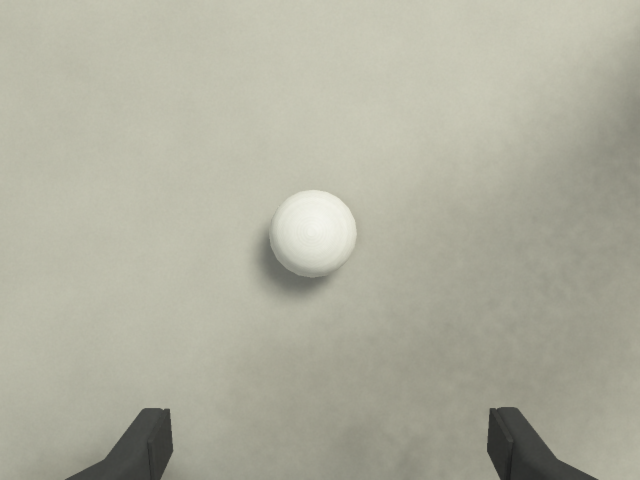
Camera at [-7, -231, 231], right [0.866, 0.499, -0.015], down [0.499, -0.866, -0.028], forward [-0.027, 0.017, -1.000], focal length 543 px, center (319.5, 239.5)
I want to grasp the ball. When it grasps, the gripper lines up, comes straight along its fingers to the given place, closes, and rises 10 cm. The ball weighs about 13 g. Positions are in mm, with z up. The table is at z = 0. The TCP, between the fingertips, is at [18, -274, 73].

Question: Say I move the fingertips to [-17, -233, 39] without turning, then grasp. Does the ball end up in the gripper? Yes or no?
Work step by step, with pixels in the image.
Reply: Open fingertips: [171, 246] and [428, 245]
Their height above the table: 39 mm
Way in: clear.
Between the pads: nothing. They close 5 mm short of it.
Answer: No

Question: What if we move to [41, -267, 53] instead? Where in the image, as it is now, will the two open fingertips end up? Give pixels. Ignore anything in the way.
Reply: [261, 426] and [543, 425]

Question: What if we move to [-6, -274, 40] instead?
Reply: [138, 363] and [397, 362]

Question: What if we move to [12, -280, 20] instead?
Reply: [188, 390] and [423, 390]

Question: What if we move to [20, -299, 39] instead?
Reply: [167, 464] and [428, 463]

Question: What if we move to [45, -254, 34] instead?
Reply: [294, 384] and [549, 384]

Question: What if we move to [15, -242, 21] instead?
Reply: [245, 309] and [481, 308]

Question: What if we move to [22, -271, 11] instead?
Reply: [226, 378] and [452, 377]

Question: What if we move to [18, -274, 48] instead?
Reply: [193, 405] and [465, 405]
